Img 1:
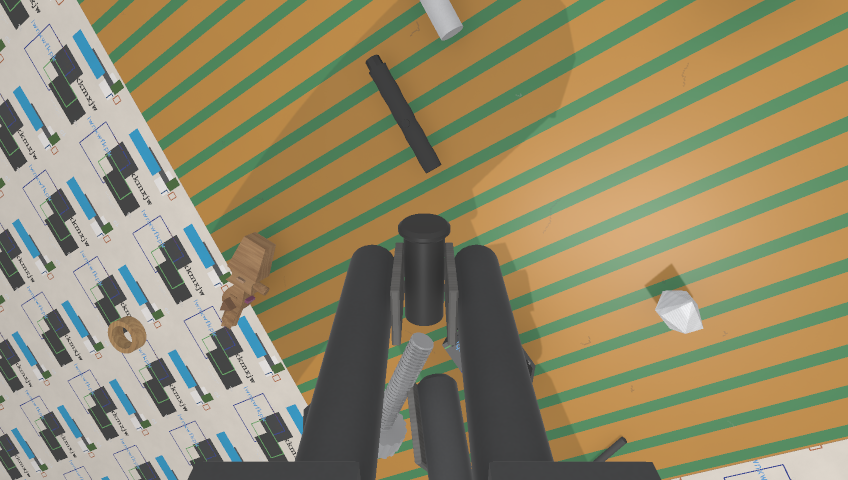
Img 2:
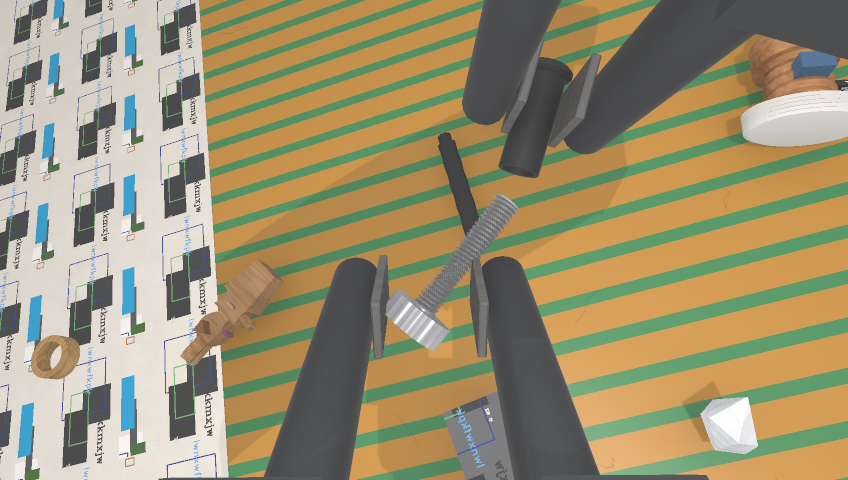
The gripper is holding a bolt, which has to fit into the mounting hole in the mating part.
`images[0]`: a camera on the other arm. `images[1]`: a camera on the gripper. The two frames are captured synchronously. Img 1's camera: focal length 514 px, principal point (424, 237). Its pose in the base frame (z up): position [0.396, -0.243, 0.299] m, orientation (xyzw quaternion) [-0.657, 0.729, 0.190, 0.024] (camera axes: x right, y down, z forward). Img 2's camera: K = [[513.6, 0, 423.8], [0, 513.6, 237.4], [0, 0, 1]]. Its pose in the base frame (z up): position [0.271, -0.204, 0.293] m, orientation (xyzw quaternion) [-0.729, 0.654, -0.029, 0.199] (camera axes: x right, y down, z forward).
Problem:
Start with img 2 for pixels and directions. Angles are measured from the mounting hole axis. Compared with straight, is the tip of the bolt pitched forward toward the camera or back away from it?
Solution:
The tip is pitched back away from the camera.

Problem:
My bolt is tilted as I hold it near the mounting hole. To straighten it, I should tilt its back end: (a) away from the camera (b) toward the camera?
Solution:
a

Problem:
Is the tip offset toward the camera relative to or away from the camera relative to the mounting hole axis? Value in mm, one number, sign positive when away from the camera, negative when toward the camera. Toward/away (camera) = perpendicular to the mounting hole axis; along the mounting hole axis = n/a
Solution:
-1.3

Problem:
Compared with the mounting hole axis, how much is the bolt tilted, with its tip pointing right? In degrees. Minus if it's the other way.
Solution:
21

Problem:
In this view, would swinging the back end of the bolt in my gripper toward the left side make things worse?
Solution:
Yes

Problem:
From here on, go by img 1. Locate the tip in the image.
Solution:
(422, 340)

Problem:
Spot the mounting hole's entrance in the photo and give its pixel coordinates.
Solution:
(424, 314)

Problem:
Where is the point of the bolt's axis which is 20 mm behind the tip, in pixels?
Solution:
(400, 384)

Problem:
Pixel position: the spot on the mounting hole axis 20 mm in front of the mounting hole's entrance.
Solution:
(424, 363)

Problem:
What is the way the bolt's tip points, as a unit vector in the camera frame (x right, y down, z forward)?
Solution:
[0.37, -0.82, -0.44]

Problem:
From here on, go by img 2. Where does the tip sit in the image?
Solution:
(508, 201)

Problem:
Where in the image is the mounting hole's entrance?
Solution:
(518, 171)

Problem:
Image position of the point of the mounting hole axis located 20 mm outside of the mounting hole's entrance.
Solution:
(499, 237)

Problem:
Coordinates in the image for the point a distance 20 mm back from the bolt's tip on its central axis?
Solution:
(465, 256)

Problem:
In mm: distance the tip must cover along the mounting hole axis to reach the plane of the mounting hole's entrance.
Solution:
9.4 mm

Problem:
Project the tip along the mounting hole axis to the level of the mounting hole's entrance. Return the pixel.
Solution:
(517, 170)

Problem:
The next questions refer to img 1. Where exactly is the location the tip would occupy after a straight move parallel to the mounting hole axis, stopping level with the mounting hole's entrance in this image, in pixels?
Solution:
(422, 316)

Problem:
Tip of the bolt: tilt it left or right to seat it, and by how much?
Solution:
Left by 22°
